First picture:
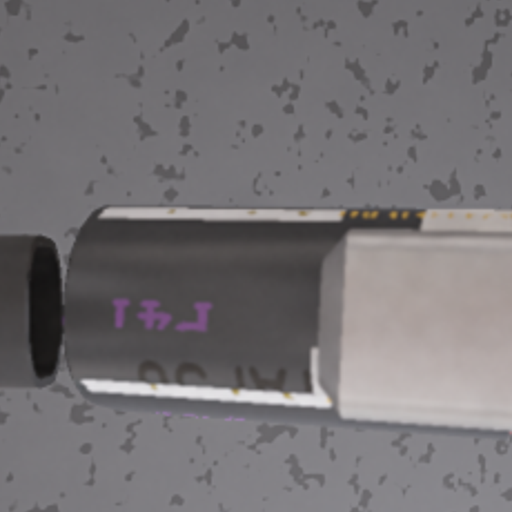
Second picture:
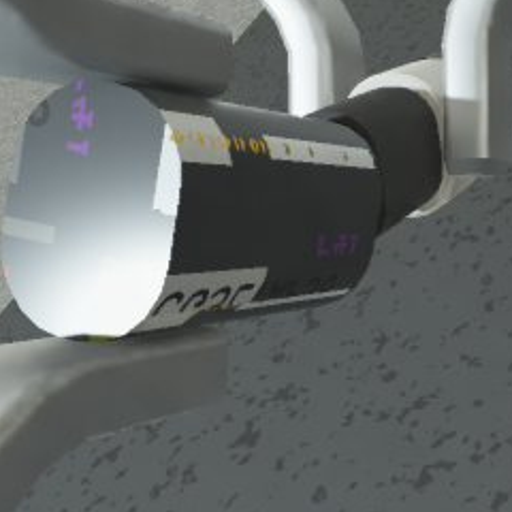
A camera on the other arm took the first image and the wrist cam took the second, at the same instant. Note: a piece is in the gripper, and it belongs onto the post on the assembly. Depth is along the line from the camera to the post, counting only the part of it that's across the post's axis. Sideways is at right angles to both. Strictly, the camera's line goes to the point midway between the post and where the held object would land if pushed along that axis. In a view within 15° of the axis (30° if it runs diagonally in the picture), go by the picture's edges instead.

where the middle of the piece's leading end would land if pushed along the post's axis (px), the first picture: (50, 311)
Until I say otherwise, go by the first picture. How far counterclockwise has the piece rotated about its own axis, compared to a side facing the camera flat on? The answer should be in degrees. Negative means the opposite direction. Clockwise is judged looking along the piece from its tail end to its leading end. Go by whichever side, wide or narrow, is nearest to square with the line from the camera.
-10.1
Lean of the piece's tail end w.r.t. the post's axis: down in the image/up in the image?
down
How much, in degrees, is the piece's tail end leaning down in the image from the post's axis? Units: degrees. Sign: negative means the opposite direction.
2.3
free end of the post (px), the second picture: (333, 182)
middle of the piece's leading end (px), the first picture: (115, 311)
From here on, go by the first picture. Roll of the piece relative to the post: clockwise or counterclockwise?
clockwise
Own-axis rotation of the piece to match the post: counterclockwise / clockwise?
counterclockwise
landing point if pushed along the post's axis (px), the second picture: (335, 199)
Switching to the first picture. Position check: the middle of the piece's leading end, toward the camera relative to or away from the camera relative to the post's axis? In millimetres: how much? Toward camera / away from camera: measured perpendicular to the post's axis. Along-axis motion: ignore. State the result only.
away, 2.2 mm
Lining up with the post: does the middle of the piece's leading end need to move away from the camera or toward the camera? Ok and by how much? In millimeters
toward, 2.2 mm
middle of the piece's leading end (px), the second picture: (313, 212)
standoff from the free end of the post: 5.8 mm
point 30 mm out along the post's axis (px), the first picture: (389, 311)
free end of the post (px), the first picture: (46, 311)
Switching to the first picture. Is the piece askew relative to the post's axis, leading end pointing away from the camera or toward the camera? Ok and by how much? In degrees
away, 16.5 deg
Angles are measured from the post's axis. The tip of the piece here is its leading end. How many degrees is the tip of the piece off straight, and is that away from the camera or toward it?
16.5°, away from the camera
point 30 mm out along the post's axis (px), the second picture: (183, 262)
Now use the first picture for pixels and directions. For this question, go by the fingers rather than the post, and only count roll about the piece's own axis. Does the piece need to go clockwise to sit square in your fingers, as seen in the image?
No
